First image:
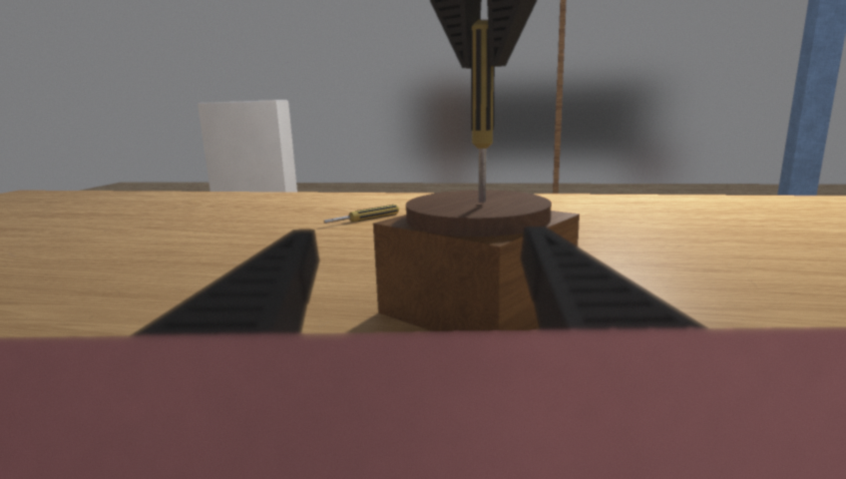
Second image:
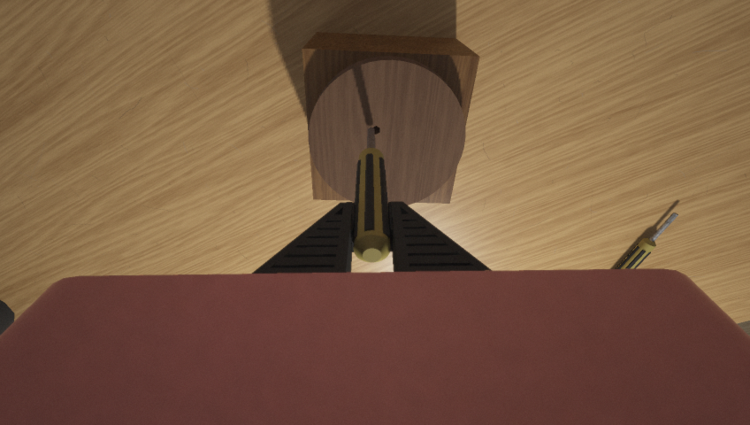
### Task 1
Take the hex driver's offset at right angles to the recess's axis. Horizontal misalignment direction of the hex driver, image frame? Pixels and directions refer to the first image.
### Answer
right
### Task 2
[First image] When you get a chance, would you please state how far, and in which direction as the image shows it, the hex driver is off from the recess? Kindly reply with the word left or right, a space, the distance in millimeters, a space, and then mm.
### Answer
right 2 mm
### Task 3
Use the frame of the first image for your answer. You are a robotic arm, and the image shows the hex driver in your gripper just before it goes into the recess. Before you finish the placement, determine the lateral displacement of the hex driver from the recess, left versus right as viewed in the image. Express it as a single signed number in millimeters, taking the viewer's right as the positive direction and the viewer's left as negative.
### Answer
+2 mm
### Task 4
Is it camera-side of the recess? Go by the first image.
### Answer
Yes.
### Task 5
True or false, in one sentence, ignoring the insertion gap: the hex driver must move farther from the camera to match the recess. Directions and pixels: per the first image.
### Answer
True, it must move farther from the camera.
